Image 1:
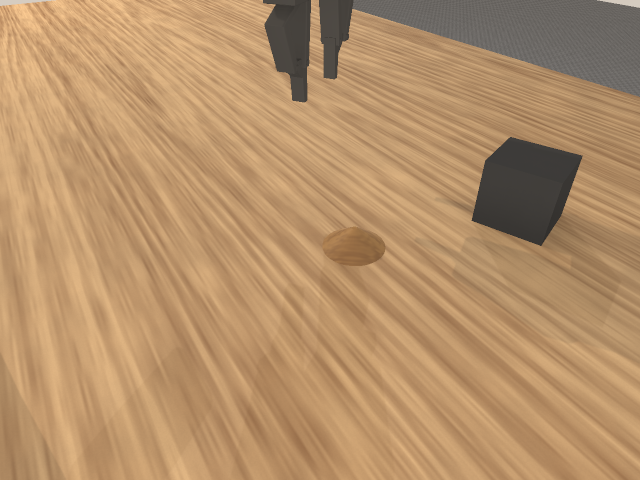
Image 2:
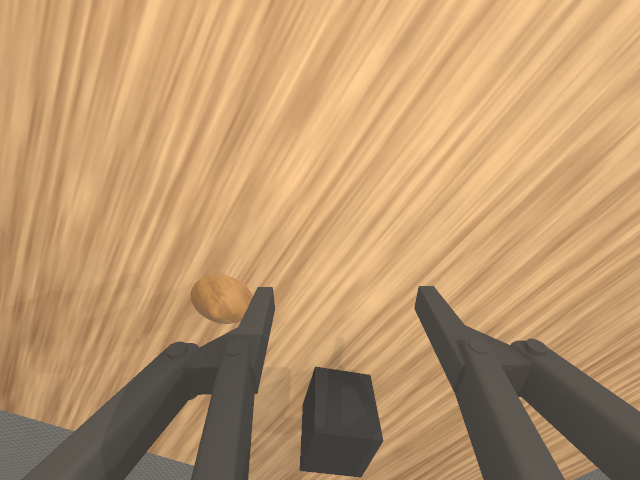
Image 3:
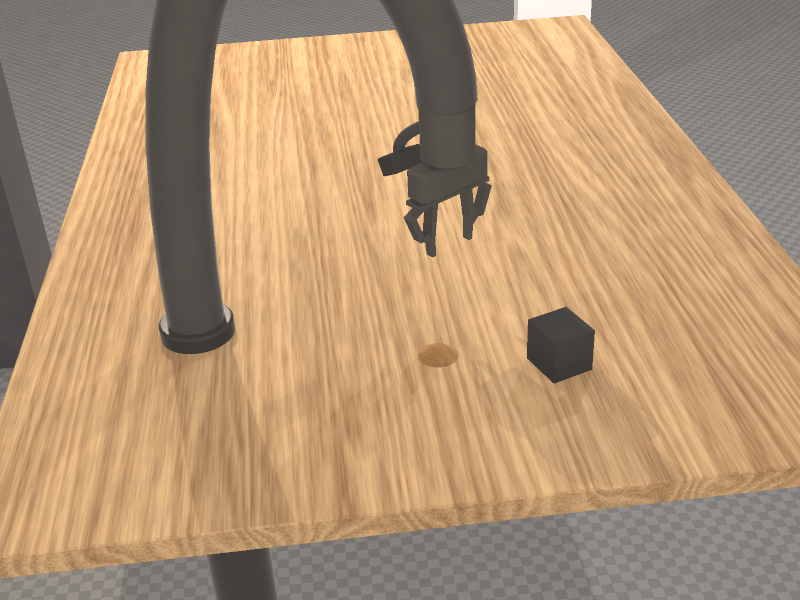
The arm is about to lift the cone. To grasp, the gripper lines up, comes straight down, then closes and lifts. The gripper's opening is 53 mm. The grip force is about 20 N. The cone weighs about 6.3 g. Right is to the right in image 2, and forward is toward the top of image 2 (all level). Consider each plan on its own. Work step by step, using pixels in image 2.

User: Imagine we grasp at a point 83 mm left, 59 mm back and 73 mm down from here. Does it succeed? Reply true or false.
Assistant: Open fingertips: (177, 299) and (252, 298)
Their height above the table: 11 mm
Way in: clear.
The fingers overlap it by 4 mm from their tips.
They meet a corner or a slope.
That's too steep for friction to hold.
Answer: false

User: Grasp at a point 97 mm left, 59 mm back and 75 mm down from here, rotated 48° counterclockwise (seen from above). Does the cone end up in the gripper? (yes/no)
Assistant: Open fingertips: (178, 317) and (216, 273)
Their height above the table: 8 mm
Way in: clear.
The fingers overlap it by 1 mm from their tips.
They meet a corner or a slope.
That's too steep for friction to hold.
Answer: no
